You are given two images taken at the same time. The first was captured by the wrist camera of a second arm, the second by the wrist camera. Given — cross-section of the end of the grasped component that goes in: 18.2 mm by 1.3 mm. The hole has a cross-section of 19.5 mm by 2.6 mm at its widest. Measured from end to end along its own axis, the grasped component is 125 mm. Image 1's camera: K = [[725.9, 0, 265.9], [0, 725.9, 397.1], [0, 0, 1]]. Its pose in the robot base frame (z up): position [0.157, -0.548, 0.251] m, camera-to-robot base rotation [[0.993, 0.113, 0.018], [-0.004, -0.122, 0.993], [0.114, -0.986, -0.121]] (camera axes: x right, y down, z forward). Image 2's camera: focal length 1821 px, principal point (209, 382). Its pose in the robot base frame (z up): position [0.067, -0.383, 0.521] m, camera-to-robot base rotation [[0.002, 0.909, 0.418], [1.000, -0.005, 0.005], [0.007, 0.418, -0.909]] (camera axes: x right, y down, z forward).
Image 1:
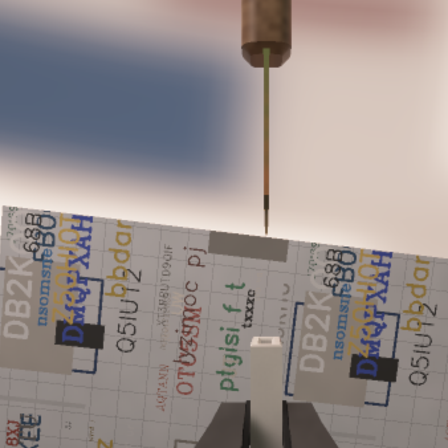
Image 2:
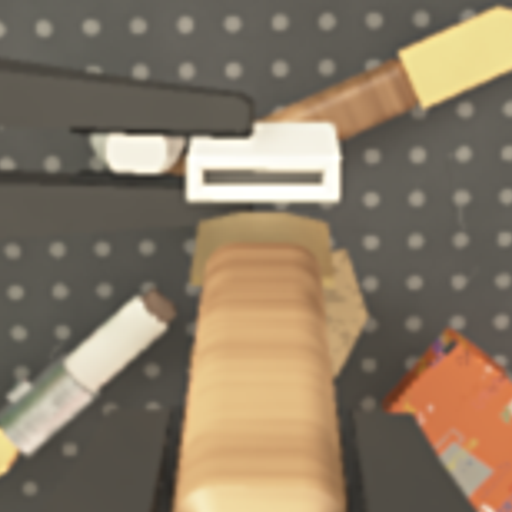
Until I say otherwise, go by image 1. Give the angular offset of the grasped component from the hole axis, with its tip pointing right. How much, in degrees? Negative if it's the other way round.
0
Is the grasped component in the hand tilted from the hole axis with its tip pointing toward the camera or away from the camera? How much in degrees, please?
0 degrees
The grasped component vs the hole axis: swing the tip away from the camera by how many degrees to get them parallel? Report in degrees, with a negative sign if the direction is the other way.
0
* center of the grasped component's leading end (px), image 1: (266, 234)
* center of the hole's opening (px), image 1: (266, 340)
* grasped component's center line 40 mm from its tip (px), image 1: (266, 53)
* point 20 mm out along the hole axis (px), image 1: (266, 255)
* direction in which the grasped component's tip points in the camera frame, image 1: [0.00, 0.99, 0.16]
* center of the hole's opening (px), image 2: (263, 179)
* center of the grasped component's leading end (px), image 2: (263, 214)
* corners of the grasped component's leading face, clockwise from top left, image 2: (244, 212), (282, 212), (282, 216), (244, 216)
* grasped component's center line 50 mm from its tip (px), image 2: (262, 307)
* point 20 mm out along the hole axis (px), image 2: (263, 206)
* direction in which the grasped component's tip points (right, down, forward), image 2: [0.03, -0.31, 0.95]
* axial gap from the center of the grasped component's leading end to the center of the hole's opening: 25 mm
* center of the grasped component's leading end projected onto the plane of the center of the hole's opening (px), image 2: (263, 179)
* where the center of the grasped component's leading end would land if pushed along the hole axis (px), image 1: (266, 340)
